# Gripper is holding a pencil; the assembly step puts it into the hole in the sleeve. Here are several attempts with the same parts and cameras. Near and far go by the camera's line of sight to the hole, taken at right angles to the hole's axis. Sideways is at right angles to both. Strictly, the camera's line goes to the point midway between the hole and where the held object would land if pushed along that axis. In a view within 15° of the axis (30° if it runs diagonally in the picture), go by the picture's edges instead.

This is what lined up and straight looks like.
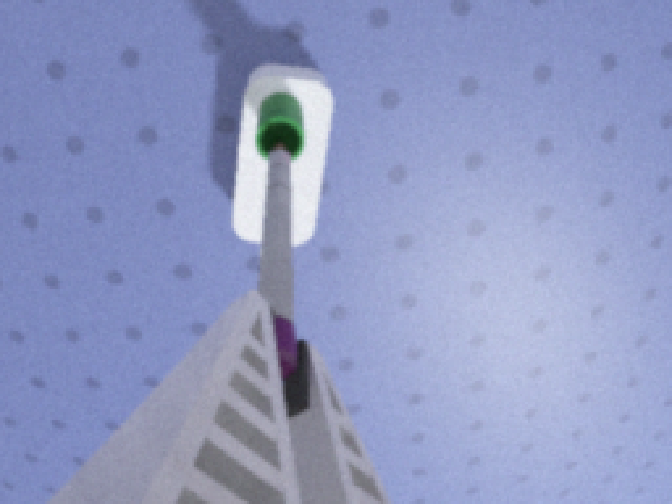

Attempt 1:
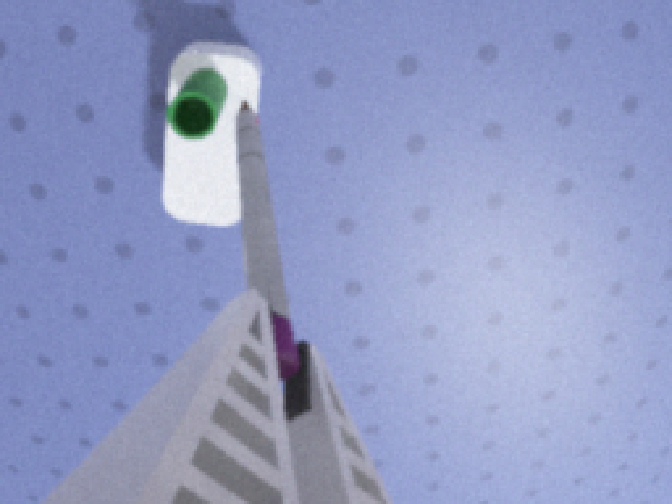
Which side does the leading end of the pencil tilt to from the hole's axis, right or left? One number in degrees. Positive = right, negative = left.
-10

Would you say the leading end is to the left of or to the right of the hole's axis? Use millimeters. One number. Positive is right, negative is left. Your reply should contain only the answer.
14.3

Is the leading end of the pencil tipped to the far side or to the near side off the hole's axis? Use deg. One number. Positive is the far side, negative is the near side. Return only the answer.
-4

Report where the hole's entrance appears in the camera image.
(192, 116)

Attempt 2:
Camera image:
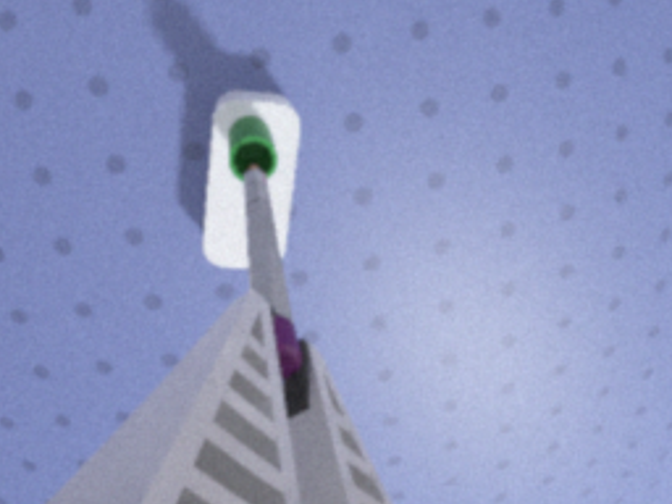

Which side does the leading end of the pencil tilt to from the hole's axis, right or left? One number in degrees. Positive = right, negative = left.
0

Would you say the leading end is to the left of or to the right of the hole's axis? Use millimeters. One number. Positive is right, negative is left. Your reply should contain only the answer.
-0.3

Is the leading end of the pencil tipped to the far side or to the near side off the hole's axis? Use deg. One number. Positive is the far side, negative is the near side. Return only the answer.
0

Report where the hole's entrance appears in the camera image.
(253, 161)

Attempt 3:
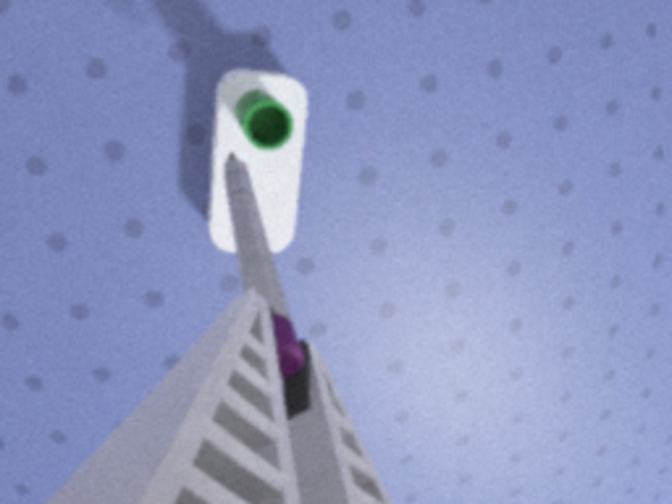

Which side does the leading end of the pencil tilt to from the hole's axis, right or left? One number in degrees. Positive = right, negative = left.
1

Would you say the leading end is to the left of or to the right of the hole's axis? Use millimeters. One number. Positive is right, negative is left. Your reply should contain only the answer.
-13.6

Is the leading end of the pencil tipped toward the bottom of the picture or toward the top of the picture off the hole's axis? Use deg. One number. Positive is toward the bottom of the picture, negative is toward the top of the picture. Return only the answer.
-7

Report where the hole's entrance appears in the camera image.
(269, 126)
